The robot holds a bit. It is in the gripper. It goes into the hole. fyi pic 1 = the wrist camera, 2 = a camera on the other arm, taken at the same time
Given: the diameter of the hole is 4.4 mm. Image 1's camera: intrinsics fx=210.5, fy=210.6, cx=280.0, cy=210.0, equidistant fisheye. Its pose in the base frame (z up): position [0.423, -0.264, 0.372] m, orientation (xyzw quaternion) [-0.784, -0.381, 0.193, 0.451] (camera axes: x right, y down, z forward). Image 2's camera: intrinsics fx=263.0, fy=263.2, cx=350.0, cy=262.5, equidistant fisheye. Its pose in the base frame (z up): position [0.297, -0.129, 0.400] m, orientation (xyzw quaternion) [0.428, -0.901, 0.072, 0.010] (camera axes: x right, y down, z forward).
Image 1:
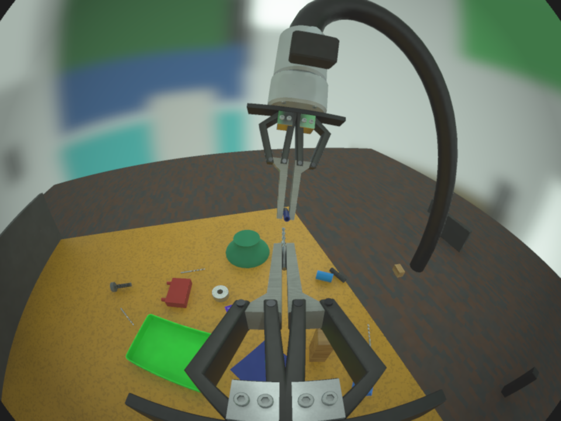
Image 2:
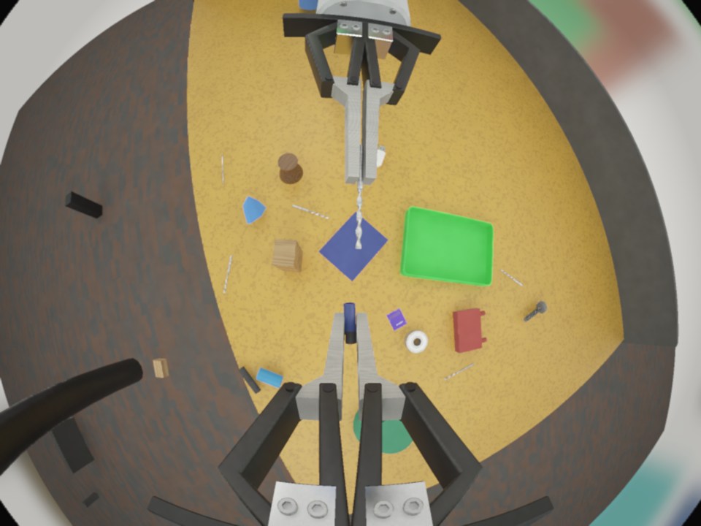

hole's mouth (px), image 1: (287, 219)
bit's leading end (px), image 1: (283, 228)
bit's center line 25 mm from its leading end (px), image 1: (283, 242)
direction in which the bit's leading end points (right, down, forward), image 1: [0.01, -0.37, 0.93]
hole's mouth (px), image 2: (349, 303)
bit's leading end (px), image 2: (358, 248)
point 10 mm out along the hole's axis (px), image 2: (348, 286)
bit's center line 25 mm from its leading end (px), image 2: (359, 204)
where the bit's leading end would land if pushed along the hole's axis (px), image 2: (360, 304)
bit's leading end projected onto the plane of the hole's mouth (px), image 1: (281, 214)
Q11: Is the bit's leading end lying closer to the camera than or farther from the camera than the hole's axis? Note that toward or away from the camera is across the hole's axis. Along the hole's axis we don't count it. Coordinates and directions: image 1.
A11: closer
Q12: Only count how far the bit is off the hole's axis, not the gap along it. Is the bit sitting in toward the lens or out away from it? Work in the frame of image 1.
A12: in
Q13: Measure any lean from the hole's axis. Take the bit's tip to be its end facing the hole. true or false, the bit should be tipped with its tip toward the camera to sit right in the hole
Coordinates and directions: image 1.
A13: true
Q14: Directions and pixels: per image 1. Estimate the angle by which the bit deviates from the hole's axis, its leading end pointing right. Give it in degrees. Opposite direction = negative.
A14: 4
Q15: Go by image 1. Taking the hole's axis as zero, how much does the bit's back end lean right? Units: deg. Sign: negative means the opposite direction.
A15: -4
